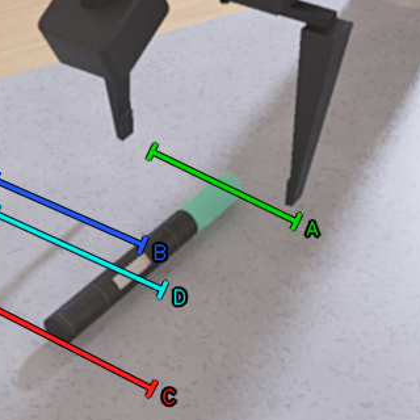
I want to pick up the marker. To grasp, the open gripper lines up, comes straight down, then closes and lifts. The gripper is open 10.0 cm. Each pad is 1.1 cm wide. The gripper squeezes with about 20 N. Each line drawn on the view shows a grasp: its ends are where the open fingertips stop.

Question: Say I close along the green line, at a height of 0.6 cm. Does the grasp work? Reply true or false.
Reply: true
